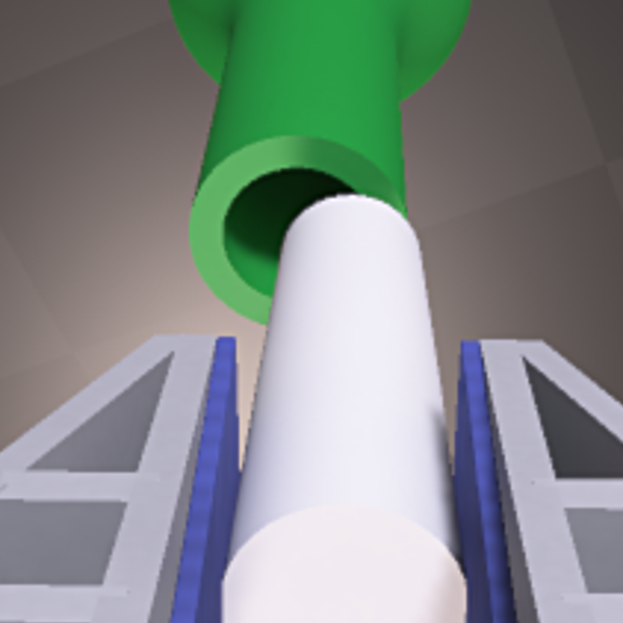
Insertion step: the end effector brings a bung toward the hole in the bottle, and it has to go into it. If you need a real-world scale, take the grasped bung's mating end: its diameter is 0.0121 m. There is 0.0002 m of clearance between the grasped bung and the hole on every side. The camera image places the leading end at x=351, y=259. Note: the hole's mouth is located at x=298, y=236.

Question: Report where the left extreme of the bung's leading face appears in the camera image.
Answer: x=281, y=256

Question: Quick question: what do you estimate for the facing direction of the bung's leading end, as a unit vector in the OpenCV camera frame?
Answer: [0.01, -0.43, 0.90]

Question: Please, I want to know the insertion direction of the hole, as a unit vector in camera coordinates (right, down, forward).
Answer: [0.01, -0.49, 0.87]

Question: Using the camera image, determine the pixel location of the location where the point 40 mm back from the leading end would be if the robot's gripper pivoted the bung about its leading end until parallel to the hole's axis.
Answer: x=346, y=608

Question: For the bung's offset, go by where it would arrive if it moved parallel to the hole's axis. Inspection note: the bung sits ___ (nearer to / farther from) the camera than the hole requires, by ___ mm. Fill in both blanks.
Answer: Nearer to, 1.6 mm

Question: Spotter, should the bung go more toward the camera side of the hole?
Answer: No

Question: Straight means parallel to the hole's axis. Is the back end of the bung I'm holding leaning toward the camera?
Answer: Yes.

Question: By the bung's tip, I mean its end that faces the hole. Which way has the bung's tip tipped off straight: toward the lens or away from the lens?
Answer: Away from the lens, by 3°.
